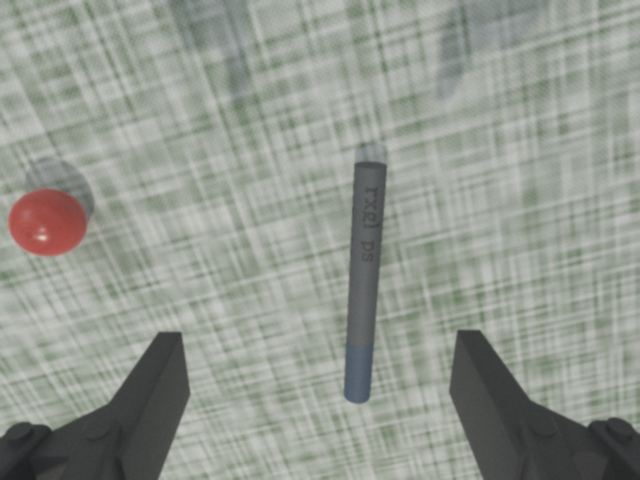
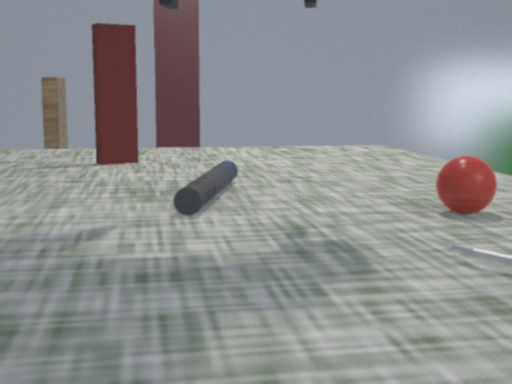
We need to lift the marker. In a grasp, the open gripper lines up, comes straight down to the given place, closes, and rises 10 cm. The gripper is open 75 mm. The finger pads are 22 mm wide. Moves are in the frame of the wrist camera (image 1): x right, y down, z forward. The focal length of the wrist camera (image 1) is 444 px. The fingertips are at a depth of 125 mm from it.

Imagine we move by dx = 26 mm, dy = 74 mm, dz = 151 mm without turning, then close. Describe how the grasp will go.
The fingers miss it, and close on air.
